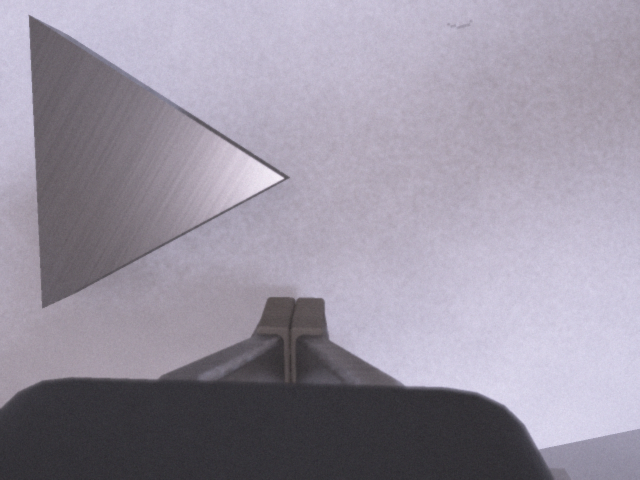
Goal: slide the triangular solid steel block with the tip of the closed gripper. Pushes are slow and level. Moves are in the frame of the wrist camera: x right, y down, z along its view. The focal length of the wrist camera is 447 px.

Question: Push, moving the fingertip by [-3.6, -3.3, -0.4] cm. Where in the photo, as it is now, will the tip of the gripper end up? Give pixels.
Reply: [153, 204]

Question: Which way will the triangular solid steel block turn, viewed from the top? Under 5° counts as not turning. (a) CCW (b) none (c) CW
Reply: b
